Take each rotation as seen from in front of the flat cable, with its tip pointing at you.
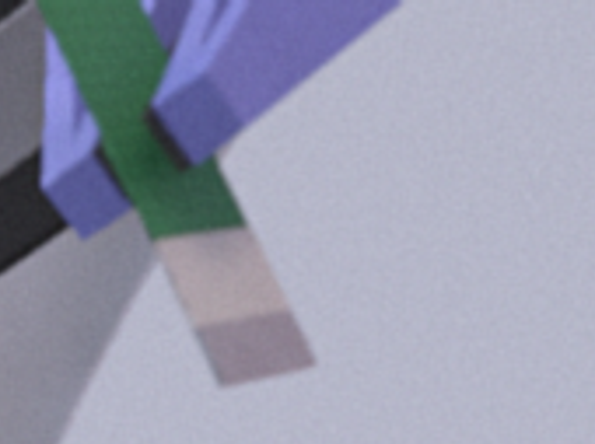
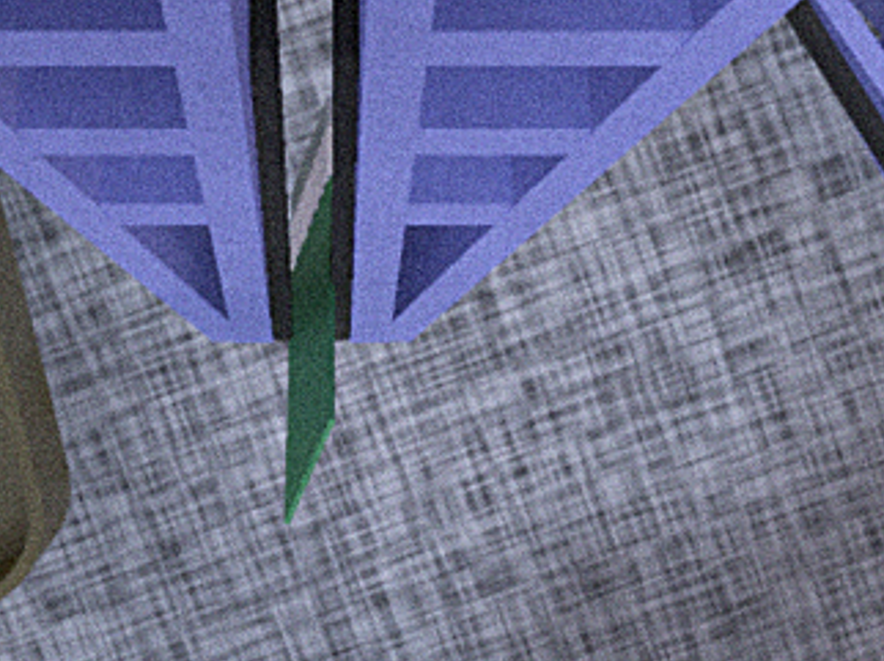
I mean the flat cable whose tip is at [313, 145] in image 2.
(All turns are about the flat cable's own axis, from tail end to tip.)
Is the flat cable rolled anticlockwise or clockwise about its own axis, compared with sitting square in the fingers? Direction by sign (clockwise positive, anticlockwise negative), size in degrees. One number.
-18

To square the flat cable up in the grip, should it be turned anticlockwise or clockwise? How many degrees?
clockwise, 18 deg
